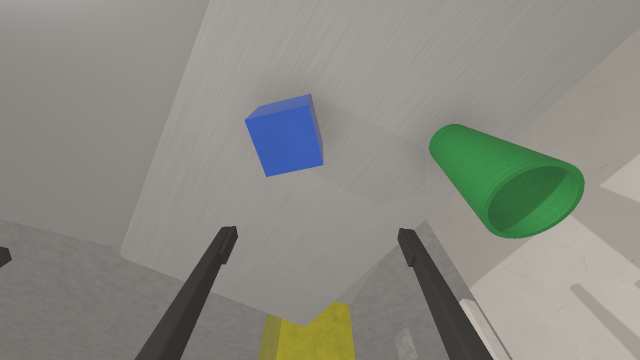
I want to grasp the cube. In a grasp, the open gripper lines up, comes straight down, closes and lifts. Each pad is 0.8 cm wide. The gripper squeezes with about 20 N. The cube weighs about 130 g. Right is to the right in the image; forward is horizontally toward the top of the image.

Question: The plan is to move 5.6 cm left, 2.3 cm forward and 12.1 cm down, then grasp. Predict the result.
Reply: A finger hits the cube on the way in.

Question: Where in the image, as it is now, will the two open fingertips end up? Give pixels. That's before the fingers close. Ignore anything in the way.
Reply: (213, 125) and (305, 127)

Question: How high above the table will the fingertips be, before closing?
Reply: 1.8 cm
